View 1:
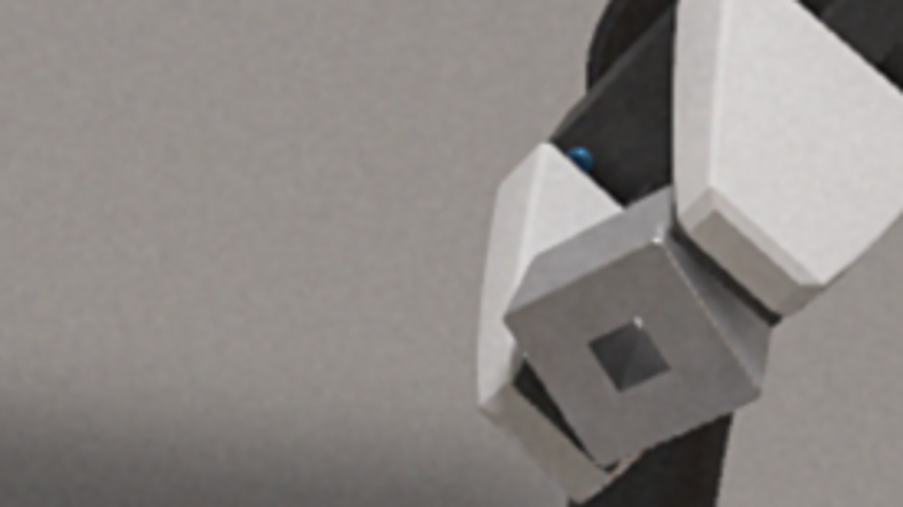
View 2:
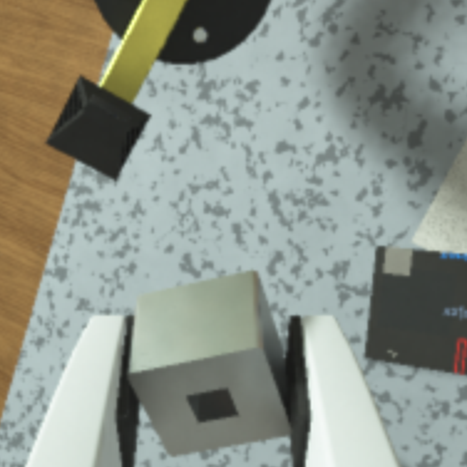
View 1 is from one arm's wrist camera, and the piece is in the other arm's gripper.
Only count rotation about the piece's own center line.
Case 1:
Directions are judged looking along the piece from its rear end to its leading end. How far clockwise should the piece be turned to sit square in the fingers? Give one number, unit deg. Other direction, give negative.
16
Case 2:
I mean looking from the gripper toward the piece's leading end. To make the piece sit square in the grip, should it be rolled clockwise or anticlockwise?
Clockwise
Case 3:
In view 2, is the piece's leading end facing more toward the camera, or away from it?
Away
